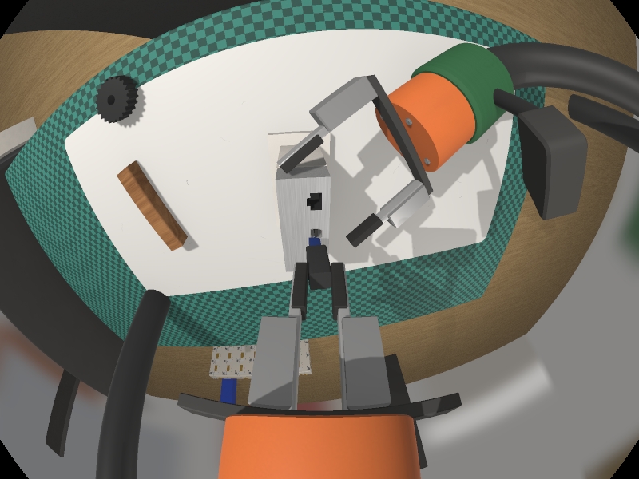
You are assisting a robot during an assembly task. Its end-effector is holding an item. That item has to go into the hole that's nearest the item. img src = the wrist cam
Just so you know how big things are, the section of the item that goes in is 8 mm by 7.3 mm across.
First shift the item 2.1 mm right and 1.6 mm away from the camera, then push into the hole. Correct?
No. Swing the item's back end 2.9° away from the camera, pivoting on its leading end. Then make that move, and slide it straight in.
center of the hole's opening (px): (316, 233)
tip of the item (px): (314, 242)
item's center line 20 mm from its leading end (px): (317, 261)
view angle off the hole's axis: 36.4°
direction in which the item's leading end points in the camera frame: [-0.11, -0.56, 0.82]
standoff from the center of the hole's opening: 10.7 mm
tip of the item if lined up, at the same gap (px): (317, 243)
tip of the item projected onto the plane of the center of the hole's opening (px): (313, 232)
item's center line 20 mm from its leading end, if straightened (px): (317, 263)
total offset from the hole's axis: 2.6 mm
